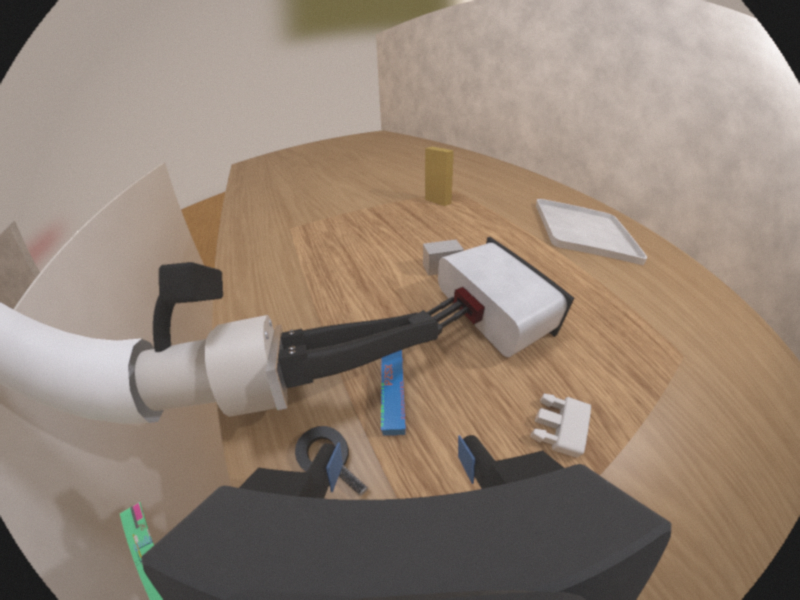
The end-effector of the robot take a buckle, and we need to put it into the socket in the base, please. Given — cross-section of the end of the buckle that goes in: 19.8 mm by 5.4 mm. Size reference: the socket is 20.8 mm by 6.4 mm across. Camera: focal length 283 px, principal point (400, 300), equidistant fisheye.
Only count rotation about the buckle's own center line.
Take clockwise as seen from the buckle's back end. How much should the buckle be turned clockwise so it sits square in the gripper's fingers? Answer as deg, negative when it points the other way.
-32
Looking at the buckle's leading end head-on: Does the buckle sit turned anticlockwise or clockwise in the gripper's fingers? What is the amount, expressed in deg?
32° anticlockwise
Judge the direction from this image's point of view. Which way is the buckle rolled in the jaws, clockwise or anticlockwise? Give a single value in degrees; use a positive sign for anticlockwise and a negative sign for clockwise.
-32
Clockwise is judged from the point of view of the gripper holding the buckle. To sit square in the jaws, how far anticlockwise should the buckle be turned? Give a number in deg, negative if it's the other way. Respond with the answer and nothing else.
32
